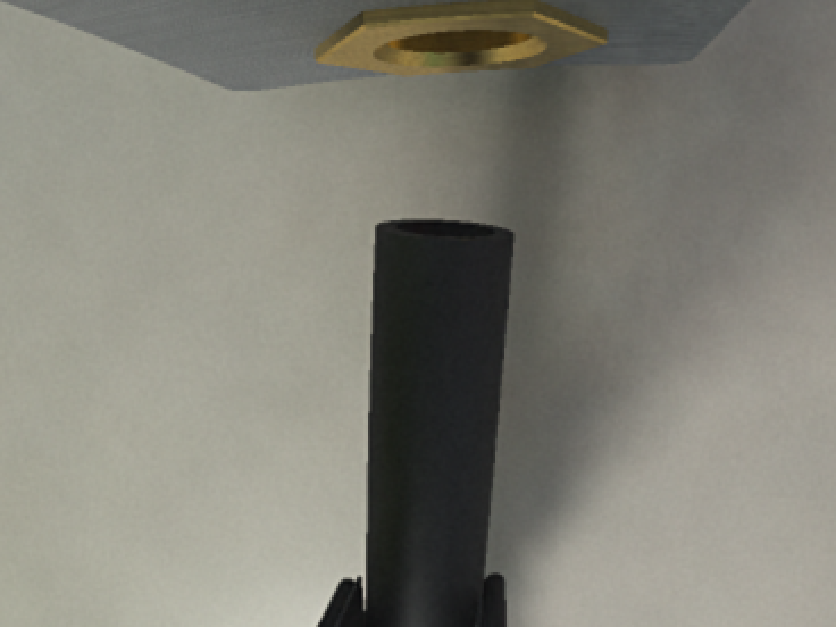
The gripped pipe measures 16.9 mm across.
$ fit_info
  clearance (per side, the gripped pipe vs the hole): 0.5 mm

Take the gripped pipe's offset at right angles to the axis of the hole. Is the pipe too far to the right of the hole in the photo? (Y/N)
N

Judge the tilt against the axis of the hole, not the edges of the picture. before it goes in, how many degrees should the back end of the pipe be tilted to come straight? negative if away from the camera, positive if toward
+9°

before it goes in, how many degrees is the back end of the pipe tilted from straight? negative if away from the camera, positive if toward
-9°

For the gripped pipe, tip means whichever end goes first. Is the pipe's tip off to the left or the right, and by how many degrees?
The right, 7°
